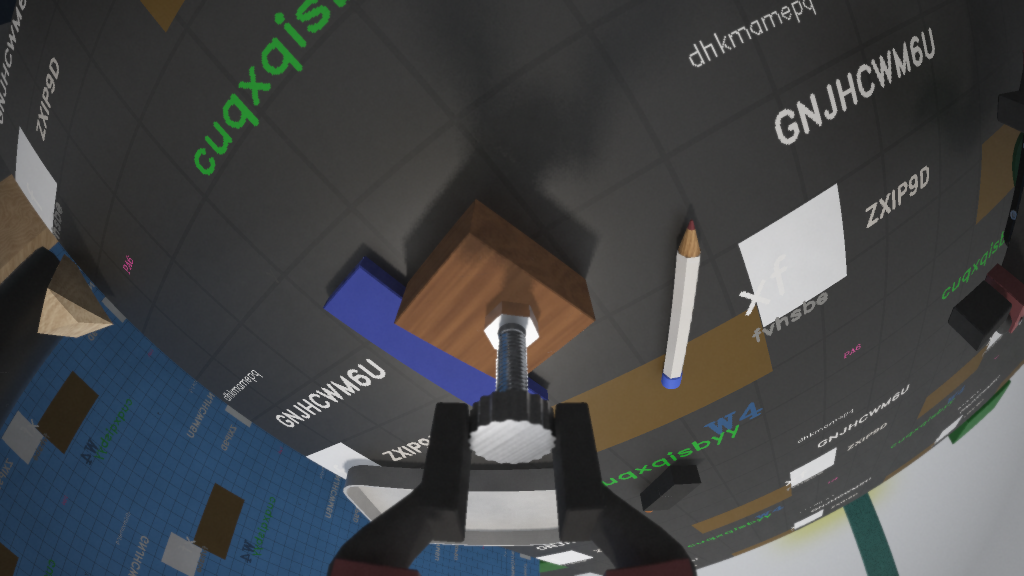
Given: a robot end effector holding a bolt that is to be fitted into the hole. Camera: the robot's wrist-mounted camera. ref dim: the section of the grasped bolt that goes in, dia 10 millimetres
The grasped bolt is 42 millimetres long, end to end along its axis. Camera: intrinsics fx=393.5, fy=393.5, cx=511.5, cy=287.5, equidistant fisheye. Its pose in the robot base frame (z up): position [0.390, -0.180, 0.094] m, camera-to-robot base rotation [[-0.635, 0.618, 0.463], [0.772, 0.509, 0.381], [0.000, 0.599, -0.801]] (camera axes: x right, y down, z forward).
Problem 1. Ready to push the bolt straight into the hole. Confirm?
Yes. It's lined up and straight, so slide it straight in.

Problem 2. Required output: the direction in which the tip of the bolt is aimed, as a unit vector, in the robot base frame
[0.00, 0.00, -1.00]

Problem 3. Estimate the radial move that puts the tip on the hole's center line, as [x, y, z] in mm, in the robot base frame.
[0.0, 0.0, 0.0]

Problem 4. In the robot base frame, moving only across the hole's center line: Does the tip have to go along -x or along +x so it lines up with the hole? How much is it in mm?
0.0 mm
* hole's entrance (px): (511, 333)
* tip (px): (511, 338)
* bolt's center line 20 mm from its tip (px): (511, 383)
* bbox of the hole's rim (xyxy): [497, 322, 526, 344]
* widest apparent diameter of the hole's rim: 29 px
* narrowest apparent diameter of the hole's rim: 21 px
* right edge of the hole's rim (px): (526, 333)
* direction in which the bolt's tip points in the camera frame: [0.00, -0.60, 0.80]
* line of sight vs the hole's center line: 43 degrees
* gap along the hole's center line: 2.3 mm
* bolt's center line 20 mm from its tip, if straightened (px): (511, 383)
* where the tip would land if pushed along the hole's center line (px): (511, 333)
